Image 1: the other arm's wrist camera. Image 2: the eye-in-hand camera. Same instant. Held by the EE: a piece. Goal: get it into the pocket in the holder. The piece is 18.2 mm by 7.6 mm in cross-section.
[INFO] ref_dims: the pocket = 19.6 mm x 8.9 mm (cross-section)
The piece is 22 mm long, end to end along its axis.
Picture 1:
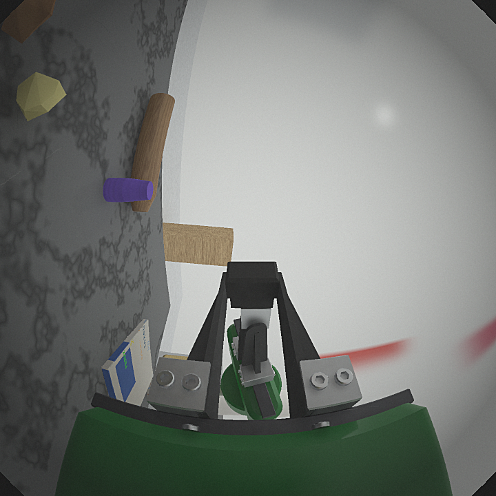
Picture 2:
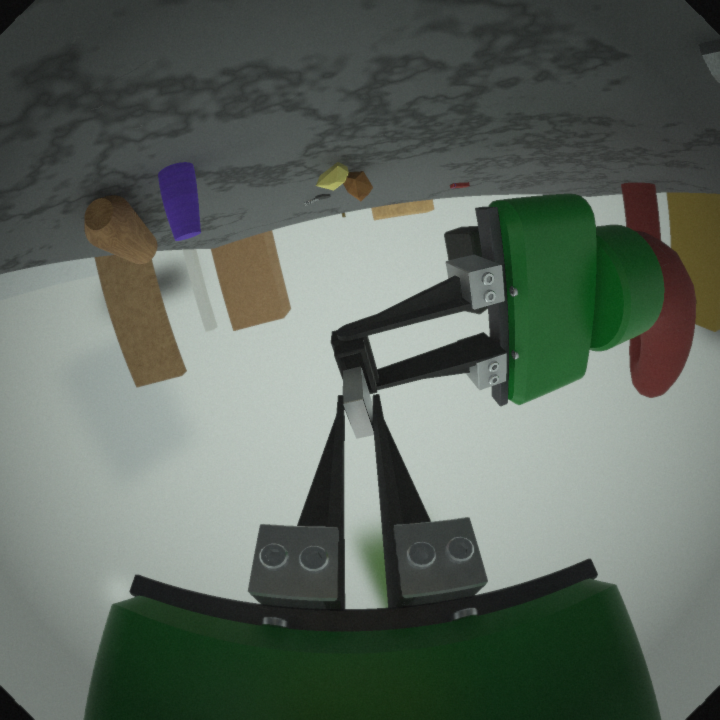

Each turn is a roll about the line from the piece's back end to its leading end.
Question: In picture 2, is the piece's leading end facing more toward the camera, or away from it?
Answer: away
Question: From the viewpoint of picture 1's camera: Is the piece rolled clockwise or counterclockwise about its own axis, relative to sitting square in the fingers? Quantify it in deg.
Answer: clockwise, 14.8°
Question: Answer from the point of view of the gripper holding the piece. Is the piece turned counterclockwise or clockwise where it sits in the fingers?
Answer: counterclockwise
